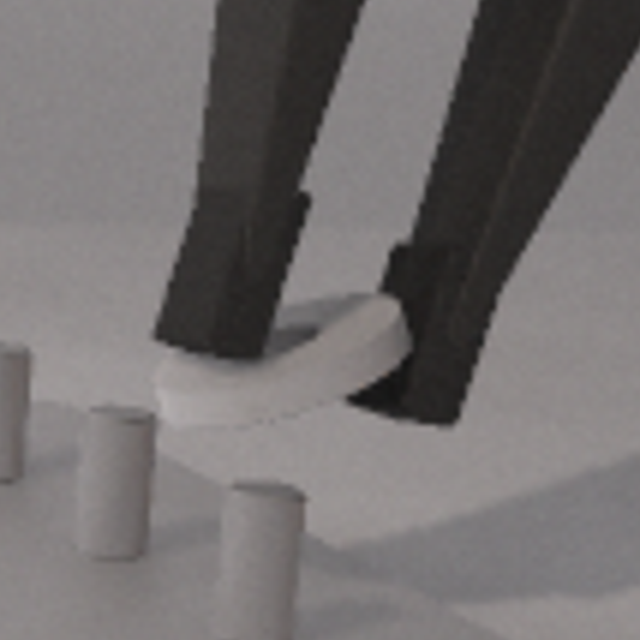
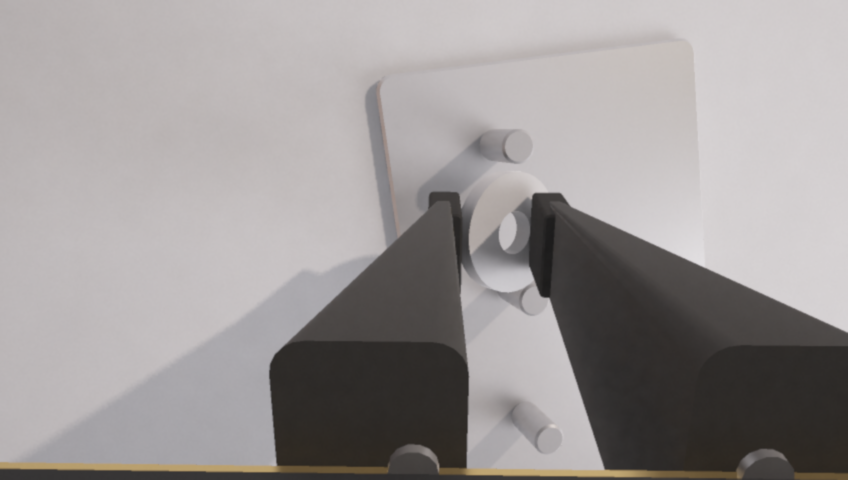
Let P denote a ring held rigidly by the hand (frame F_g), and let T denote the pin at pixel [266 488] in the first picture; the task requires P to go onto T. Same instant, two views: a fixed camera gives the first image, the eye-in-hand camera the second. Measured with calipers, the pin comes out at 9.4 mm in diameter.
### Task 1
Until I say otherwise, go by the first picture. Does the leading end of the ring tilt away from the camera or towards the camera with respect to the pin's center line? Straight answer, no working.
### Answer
Away
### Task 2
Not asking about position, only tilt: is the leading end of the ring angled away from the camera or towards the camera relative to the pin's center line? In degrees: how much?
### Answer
6.9° away
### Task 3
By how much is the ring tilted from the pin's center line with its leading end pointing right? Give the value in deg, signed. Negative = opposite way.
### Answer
20.8
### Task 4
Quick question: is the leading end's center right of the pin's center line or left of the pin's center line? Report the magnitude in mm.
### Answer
1.3 mm right
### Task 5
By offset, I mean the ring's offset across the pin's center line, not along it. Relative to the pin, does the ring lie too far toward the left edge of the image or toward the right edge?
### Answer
It lies too far toward the right edge.
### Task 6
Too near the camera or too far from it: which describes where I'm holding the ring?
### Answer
Too far from it.
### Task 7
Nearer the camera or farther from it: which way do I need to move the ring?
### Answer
Nearer the camera.
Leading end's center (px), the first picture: (287, 379)
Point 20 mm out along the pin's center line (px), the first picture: (281, 316)
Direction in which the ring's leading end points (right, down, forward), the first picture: [0.33, 0.90, 0.30]
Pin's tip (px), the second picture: (519, 146)
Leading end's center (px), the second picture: (501, 230)
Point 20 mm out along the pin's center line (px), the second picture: (553, 148)
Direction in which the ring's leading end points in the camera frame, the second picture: [-0.61, -0.13, 0.78]
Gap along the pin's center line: 8.6 mm
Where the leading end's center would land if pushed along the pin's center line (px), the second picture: (489, 225)
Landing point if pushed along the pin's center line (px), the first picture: (280, 450)
